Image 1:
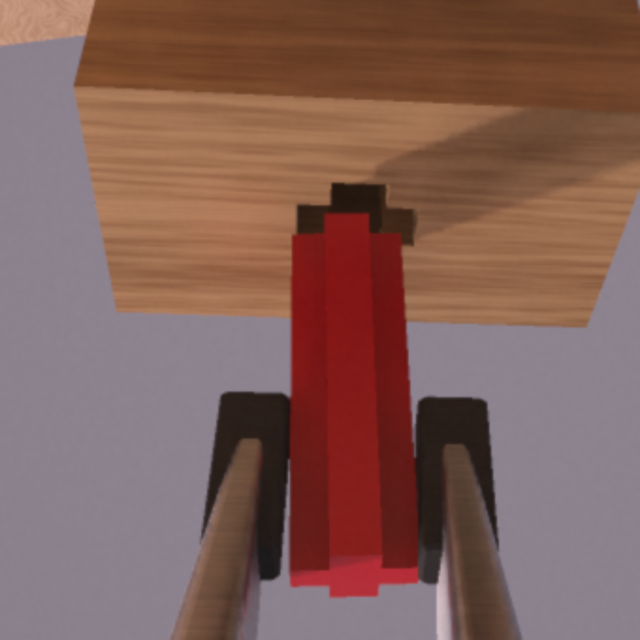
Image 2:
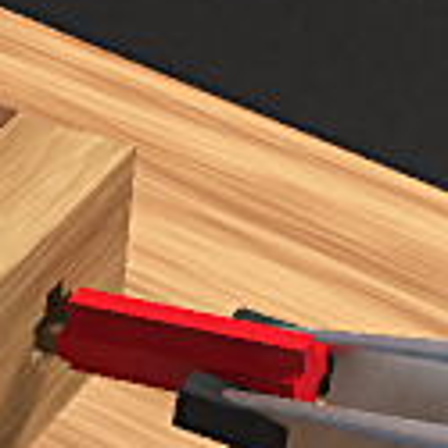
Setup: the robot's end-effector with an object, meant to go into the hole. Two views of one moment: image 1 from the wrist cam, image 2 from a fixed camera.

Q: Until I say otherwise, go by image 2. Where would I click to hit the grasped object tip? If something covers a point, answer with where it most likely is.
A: (75, 328)

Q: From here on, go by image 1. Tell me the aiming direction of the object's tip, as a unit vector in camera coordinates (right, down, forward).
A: [-0.04, -0.84, 0.55]

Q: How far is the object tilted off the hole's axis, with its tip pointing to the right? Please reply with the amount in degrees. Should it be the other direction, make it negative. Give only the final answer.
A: -1.5

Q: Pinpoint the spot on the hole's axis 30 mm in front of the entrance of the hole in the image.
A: (357, 408)

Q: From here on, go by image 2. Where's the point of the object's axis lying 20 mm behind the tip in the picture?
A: (174, 349)

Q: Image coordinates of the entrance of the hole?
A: (52, 324)

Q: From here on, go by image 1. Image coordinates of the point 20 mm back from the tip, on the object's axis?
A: (349, 374)

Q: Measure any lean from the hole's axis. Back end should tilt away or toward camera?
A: toward

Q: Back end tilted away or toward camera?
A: away

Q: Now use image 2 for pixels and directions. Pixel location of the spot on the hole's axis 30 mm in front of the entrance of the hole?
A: (203, 368)

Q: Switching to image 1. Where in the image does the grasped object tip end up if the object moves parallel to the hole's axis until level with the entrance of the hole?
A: (346, 224)

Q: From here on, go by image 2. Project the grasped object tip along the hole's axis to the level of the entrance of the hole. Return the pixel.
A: (55, 322)

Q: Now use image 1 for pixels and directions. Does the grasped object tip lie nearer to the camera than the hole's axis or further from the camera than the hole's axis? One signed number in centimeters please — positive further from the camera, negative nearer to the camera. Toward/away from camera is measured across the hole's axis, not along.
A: -0.03

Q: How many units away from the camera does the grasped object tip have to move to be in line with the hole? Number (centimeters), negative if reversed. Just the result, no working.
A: 0.03

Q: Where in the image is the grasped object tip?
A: (346, 245)

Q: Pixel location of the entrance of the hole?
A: (356, 225)

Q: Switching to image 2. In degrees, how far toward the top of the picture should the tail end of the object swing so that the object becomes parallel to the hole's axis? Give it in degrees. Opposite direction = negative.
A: -3.8

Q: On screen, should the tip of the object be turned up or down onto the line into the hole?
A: up
